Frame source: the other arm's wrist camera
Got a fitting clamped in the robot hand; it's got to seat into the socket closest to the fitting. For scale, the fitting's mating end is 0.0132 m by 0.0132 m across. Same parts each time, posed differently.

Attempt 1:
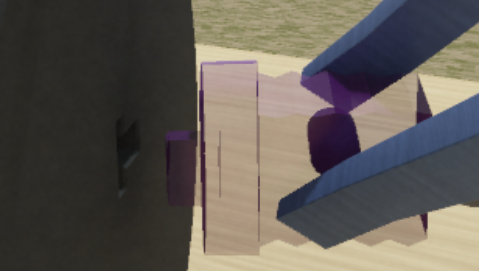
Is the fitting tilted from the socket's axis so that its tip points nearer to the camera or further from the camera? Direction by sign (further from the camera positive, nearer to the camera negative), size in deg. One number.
-10.8
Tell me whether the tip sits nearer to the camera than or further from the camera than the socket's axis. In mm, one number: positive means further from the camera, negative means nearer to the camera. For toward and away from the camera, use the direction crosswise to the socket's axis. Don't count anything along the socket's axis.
+0.2

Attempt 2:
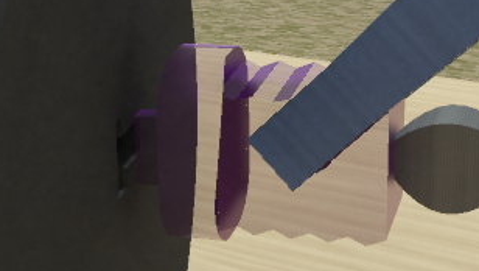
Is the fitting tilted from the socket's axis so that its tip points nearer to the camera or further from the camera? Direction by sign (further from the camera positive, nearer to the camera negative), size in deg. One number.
+2.5
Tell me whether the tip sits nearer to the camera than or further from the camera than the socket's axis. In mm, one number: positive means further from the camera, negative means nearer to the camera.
+0.5

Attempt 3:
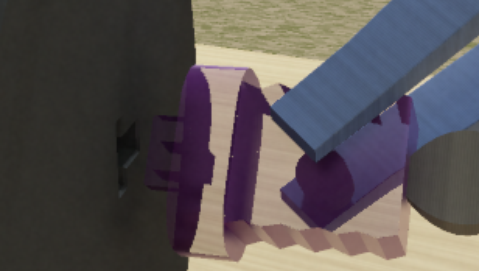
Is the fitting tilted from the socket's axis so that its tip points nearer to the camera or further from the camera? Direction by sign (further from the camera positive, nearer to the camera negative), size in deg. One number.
+0.8
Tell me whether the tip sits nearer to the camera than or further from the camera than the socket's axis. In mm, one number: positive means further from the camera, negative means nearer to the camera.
+0.8

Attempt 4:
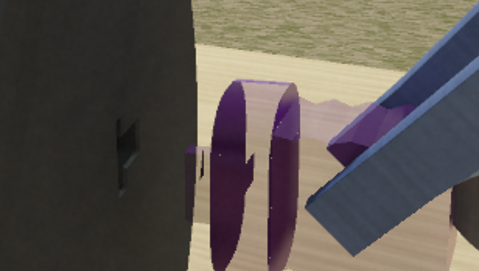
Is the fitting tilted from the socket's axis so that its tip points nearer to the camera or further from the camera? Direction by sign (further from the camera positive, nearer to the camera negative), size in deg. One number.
+1.7
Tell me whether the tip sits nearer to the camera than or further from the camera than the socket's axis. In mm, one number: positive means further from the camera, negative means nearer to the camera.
-2.0

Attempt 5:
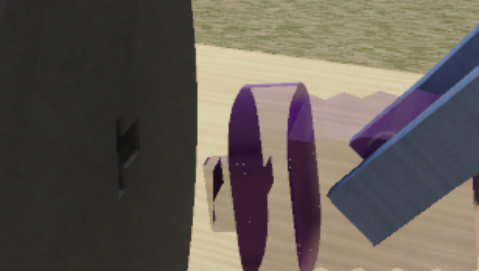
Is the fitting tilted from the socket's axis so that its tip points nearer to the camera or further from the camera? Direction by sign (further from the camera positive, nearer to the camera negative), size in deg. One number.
+2.3
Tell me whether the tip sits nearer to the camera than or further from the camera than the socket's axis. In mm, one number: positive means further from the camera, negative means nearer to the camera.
+0.4

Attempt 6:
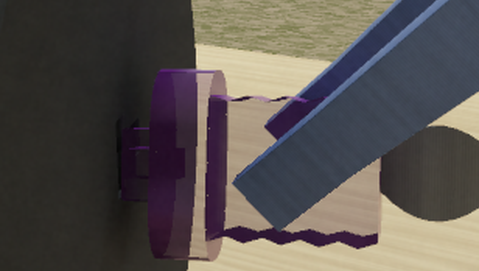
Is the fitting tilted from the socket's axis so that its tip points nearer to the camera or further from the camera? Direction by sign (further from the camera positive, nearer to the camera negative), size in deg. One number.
-3.6
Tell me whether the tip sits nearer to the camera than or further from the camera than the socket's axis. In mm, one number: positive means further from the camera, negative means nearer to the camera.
-1.4

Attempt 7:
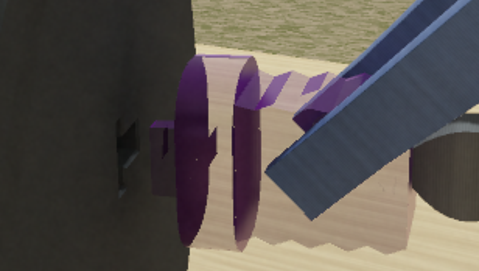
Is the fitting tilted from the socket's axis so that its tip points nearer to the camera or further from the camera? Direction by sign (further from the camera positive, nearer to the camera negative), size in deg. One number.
0.0
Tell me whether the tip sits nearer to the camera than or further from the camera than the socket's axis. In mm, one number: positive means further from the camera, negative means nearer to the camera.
0.0

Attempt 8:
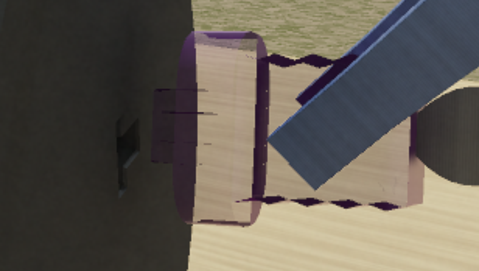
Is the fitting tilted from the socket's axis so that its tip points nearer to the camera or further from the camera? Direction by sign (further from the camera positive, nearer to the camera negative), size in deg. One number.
+4.0
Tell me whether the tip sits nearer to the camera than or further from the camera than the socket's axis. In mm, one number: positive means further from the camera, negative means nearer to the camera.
-1.6
